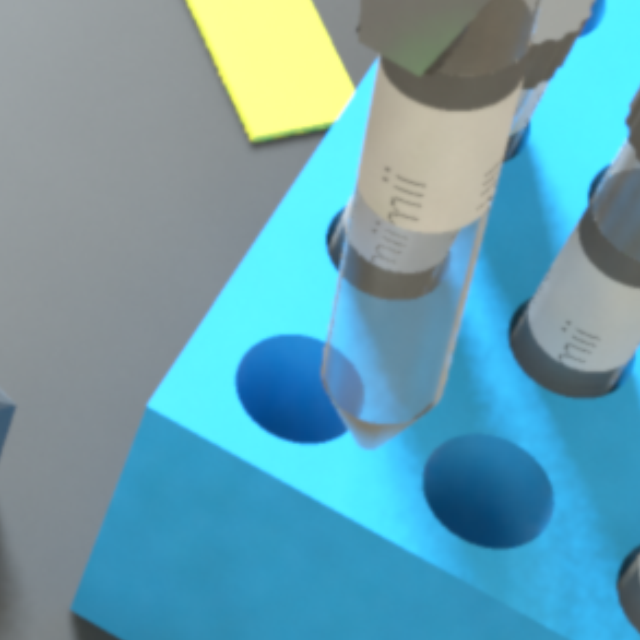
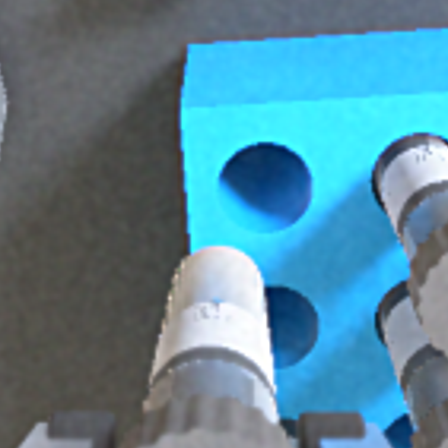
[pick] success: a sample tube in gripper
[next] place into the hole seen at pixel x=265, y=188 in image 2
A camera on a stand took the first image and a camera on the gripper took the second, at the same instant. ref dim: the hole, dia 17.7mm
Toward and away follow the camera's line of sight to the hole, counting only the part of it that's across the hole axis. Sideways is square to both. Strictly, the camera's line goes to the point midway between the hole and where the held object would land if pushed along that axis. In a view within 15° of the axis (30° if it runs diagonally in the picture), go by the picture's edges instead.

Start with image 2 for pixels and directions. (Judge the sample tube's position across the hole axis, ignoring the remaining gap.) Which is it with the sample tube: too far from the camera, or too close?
Too far from the camera, 11.7 mm.
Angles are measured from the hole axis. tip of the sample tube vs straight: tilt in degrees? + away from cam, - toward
+9.0°
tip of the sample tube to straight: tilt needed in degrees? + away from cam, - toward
-9.0°
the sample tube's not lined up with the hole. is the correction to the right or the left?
to the right
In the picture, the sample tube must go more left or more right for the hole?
More right
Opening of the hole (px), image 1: [299, 388]
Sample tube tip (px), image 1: [369, 438]
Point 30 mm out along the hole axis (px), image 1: [359, 262]
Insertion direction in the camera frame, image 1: [-0.05, 0.50, 0.87]
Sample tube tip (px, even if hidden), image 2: [218, 271]
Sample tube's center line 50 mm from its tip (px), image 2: [213, 356]
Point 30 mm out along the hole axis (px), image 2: [271, 246]
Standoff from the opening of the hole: 10.7 mm
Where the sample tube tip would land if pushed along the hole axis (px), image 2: [218, 250]
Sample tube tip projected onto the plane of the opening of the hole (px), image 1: [347, 479]
